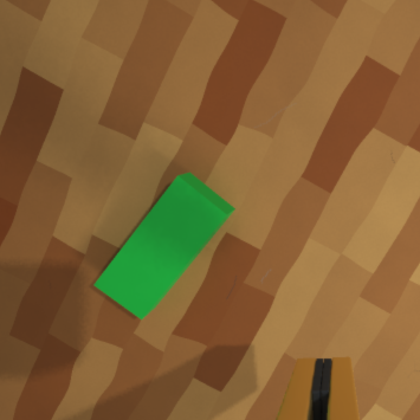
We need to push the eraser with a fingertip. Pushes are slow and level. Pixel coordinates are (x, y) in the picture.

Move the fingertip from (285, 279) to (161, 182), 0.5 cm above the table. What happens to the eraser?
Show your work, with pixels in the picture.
In the picture, it goes mostly left.
The center of mass is at (165, 246).
The push's line passes above the center of mass.
Pushing left, above the center of mass, turns it counterclockwise.
Answer: It slides, and turns counterclockwise by about 55° (seen from above).
